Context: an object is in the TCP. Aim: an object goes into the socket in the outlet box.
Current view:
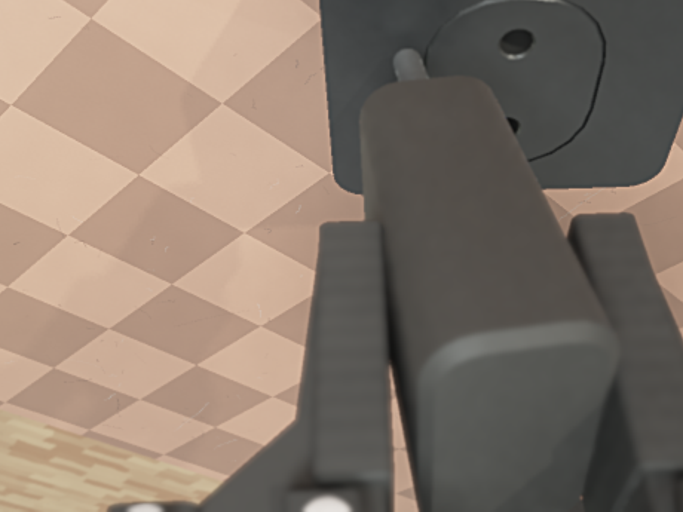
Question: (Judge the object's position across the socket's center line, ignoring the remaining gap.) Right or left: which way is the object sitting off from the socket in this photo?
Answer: left
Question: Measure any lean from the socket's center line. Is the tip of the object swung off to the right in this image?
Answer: No.
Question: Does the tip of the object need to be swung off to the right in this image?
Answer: Yes.
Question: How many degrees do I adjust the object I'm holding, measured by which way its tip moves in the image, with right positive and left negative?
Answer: 8°
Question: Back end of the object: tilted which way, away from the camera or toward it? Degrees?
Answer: Toward the camera, 9°
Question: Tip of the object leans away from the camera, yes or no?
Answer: Yes
